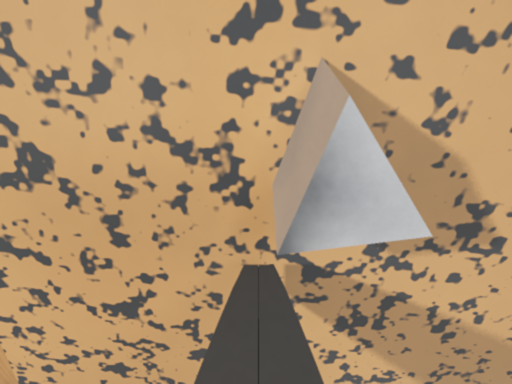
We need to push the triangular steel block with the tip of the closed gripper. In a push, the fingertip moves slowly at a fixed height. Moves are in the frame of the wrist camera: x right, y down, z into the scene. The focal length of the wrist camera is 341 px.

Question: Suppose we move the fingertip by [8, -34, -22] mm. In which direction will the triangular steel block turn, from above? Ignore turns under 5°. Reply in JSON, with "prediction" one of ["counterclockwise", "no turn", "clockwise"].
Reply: {"prediction": "clockwise"}

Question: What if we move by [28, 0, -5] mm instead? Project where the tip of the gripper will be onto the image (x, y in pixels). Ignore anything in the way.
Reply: [341, 281]

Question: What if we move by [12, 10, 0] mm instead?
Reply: [292, 306]
